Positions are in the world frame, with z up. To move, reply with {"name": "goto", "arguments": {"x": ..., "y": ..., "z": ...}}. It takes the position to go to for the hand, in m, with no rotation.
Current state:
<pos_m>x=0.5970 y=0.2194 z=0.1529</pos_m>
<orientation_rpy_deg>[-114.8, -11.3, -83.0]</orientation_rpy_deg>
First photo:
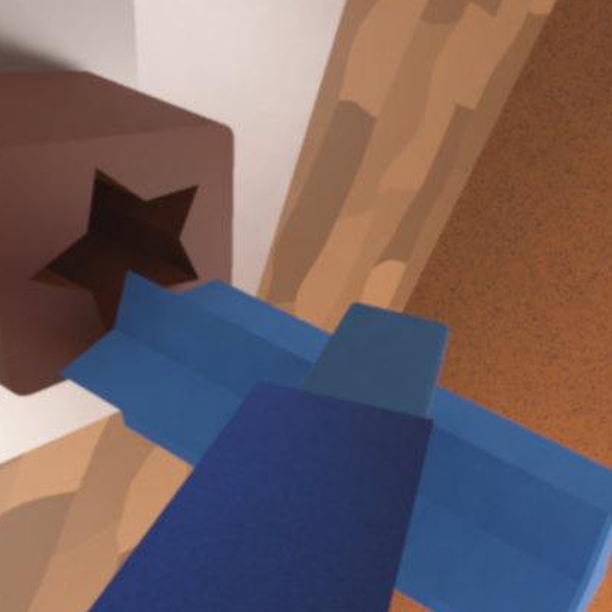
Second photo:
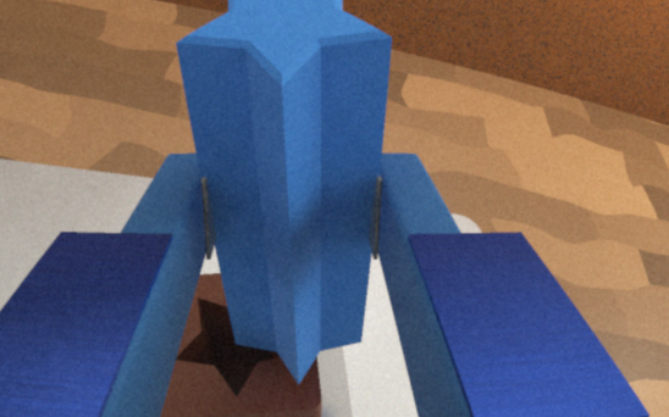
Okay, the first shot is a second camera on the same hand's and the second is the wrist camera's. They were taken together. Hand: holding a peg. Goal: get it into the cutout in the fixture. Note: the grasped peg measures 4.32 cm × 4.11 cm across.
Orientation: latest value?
[-114.8, -11.3, -83.0]
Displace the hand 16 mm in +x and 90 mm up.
{"name": "goto", "arguments": {"x": 0.6130, "y": 0.2194, "z": 0.2429}}
